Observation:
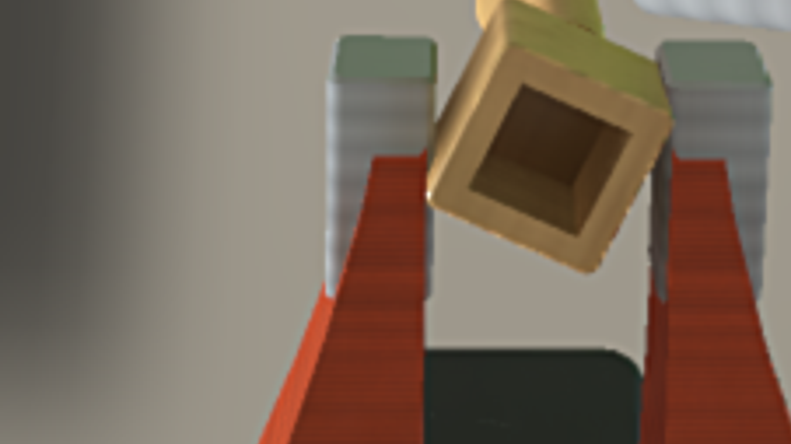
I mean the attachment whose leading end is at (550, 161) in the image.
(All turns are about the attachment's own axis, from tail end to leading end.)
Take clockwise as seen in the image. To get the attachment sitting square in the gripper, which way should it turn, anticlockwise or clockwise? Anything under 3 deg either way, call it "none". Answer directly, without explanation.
anticlockwise
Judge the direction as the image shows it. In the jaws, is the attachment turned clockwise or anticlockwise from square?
clockwise
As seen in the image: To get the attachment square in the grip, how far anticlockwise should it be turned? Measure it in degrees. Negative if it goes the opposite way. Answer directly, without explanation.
+25
